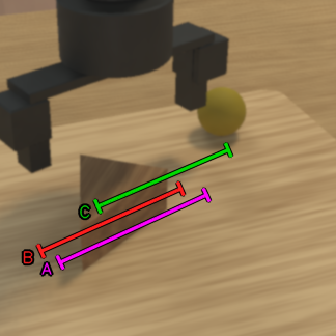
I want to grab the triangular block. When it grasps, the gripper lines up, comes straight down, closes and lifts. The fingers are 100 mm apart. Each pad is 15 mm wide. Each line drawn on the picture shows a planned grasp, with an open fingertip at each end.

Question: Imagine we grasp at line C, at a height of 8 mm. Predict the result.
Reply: A finger hits the triangular block on the way in.
